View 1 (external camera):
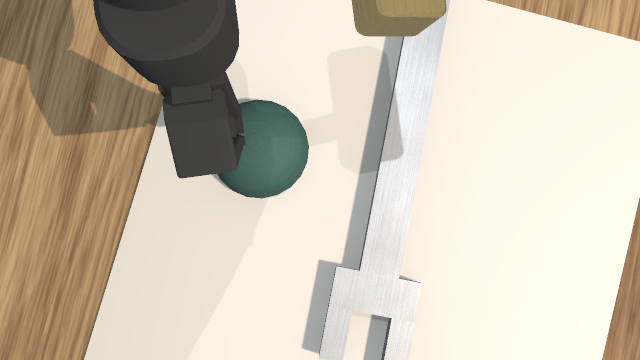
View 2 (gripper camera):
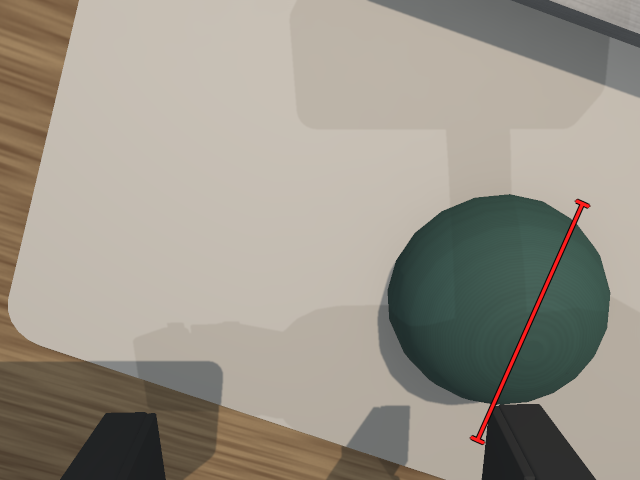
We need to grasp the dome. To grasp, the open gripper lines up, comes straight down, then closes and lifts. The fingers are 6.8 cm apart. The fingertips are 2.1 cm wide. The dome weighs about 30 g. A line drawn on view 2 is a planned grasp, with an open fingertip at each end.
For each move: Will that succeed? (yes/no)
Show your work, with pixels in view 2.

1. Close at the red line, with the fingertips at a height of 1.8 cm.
Open fingertips: (477, 440) and (582, 203)
Way in: clear.
The fingers overlap it by 1.1 cm from their tips.
They meet a corner or a slope.
That's too steep for friction to hold.
Answer: no
